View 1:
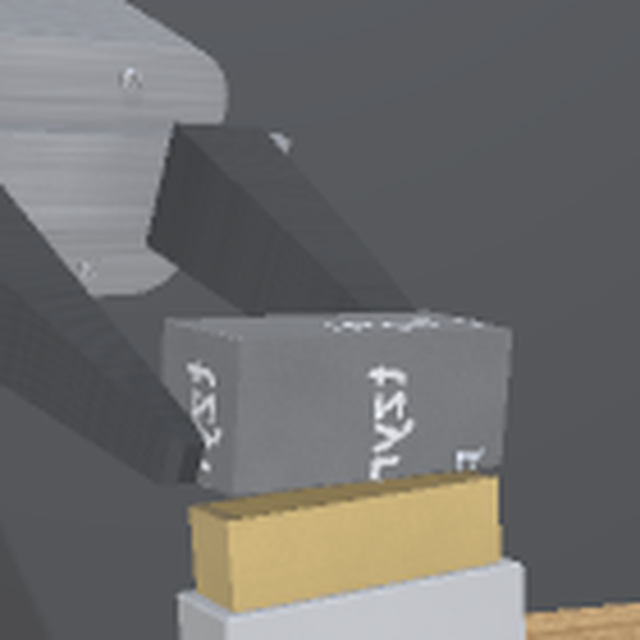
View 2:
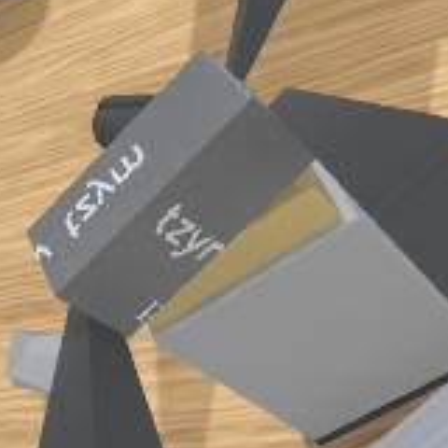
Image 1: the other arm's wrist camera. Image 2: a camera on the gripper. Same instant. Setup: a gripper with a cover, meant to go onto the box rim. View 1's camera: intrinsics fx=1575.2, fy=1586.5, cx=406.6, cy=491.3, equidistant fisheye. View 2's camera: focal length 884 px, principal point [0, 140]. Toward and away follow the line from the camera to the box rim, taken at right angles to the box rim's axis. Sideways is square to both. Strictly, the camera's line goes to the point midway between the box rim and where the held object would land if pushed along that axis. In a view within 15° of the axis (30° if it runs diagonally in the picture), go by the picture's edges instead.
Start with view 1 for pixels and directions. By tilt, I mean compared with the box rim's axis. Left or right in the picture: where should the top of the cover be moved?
Left
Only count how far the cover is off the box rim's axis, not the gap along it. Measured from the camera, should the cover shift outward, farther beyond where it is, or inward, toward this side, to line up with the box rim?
Inward
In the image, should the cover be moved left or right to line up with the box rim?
Right
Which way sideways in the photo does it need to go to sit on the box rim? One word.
right
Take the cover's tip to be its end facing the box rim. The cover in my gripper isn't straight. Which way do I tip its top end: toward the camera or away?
Away from the camera.
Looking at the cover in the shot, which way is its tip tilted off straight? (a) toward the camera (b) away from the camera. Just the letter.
b
